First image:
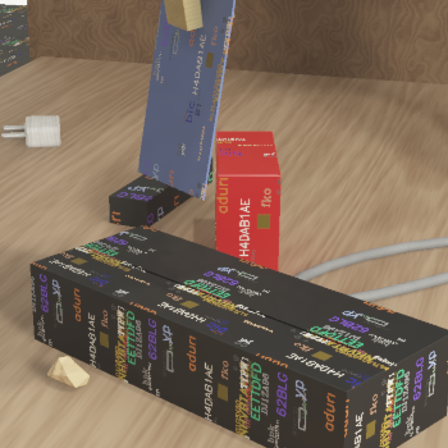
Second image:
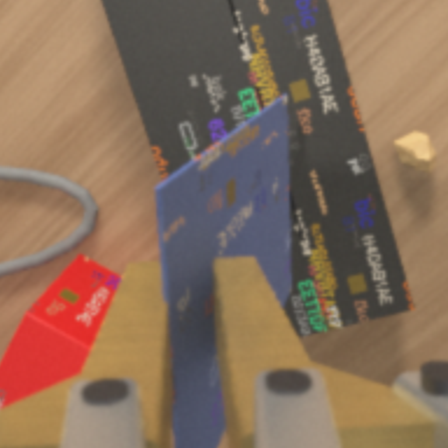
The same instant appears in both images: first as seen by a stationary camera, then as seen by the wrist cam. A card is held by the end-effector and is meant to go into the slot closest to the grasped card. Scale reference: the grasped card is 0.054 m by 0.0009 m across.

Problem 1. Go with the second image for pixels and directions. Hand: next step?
Swing the card's rear end 12 degrees to the right and 3 degrees toward the top of the picture, pivoting on its leading end. Turn it 16 degrees anticlockwise, as seen from its rear end. Shift the card 2 mm to the left and 1 mm toward the bottom of the picture. Then slide it straight in.
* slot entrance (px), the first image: (174,281)
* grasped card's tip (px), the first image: (169,185)
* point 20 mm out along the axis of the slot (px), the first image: (173,237)
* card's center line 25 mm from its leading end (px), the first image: (178,124)
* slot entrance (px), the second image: (280,165)
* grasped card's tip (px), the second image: (287,195)
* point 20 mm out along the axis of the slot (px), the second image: (280,178)
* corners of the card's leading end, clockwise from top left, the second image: (284,99), (287,99), (291,284), (288,284)
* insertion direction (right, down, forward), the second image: [0.11, -0.20, 0.97]
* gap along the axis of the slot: 43 mm
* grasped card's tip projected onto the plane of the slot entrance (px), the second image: (287,163)
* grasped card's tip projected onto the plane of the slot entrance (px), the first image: (170,282)

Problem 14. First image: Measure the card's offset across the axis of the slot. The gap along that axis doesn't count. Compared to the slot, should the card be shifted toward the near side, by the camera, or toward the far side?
Toward the far side, 1 mm.

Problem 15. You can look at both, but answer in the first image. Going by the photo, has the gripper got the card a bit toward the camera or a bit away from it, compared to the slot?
A bit toward the camera, 1 mm.
